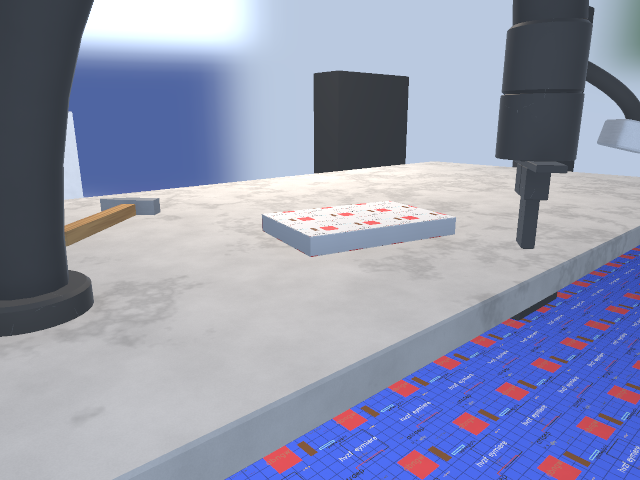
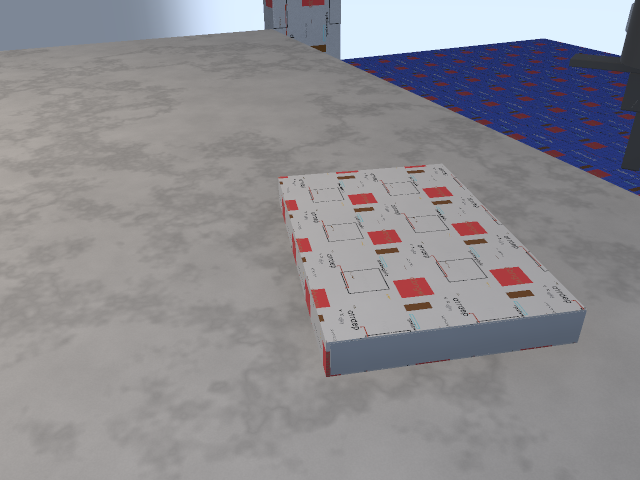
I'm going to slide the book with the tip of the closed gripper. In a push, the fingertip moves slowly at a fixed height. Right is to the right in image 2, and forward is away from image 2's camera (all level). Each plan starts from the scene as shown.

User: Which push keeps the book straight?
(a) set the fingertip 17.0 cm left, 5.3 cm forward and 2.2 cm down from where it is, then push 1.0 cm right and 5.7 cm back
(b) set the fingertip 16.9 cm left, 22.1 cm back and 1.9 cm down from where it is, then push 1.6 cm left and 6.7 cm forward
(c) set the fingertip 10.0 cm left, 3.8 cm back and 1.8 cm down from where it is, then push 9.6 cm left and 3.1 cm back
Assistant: (b)

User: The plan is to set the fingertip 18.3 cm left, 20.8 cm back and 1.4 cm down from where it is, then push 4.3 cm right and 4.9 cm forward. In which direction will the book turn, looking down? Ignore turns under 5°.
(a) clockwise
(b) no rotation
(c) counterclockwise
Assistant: c

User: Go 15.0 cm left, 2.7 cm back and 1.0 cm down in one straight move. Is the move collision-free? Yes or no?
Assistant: No
